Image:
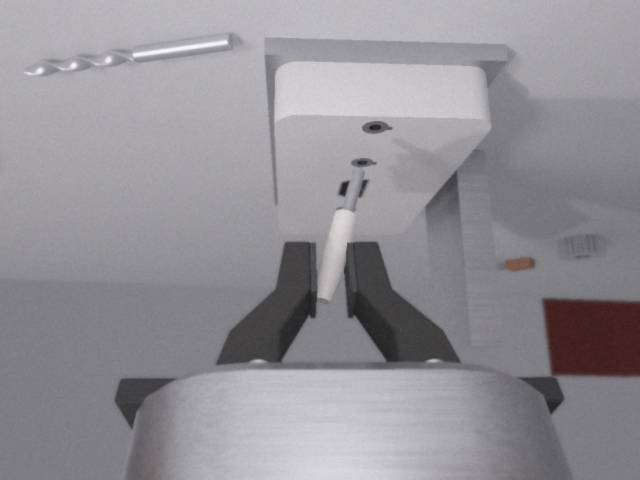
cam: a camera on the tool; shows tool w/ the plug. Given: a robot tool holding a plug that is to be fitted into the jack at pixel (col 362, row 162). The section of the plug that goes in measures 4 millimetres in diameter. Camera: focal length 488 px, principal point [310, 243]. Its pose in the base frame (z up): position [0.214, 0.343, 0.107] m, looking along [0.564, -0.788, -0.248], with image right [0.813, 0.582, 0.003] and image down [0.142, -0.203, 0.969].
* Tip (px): [359, 170]
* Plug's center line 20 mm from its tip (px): [344, 221]
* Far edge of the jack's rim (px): [362, 164]
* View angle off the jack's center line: 66 degrees
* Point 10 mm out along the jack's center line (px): [362, 185]
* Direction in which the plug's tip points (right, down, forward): [0.27, -0.86, 0.44]
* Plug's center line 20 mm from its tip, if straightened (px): [361, 229]
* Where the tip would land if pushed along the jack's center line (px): [357, 120]

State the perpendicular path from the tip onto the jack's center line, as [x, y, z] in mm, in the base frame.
[24.4, -25.5, 0.0]

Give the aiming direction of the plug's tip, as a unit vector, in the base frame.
[0.34, -0.02, -0.94]

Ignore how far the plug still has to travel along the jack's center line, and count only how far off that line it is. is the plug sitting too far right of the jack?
no

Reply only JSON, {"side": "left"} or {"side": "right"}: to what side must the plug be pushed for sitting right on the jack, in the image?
{"side": "right"}

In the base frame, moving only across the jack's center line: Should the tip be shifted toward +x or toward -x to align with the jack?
+x

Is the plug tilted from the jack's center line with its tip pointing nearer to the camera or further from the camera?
Further

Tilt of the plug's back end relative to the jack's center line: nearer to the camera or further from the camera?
Nearer

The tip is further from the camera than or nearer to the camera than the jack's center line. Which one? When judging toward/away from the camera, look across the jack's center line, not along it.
Nearer

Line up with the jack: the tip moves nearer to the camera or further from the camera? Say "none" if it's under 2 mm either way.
Further

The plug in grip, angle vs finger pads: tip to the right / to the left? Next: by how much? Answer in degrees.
16 degrees right

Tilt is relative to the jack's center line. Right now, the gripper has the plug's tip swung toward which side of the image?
Right

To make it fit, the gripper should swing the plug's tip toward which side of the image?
Left
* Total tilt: 20 degrees
